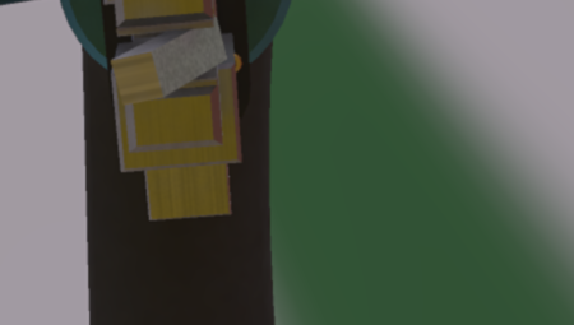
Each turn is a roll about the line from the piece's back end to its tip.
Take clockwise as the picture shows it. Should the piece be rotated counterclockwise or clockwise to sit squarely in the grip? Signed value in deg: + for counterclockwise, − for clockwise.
-11
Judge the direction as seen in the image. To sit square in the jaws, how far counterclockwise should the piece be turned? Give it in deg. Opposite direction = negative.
-11
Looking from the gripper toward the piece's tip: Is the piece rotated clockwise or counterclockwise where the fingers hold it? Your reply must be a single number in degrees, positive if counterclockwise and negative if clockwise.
-11
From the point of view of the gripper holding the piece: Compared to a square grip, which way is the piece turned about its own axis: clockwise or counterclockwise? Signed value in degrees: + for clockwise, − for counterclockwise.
11
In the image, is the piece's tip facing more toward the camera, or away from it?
toward
